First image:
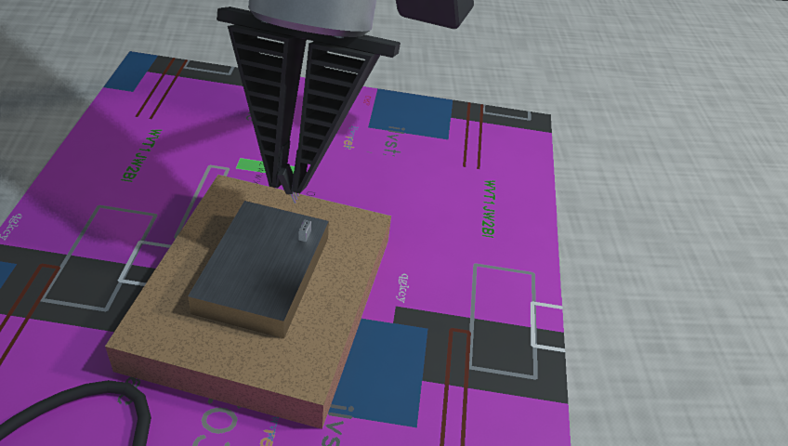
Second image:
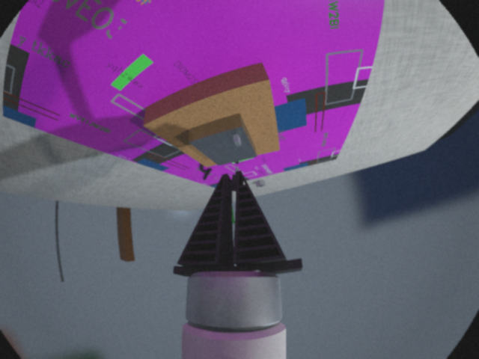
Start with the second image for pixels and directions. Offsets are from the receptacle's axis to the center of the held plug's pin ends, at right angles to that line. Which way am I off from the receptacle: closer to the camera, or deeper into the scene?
Deeper into the scene.
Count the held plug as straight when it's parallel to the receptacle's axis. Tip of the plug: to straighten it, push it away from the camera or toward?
Away
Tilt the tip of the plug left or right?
Left
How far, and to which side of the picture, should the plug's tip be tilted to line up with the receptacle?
17.3° to the left
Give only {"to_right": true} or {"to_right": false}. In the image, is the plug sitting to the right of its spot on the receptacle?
{"to_right": false}
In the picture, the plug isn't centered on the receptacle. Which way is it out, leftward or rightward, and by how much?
Leftward, 3.3 mm
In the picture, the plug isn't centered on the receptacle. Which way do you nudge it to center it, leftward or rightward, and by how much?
Rightward, 3.3 mm
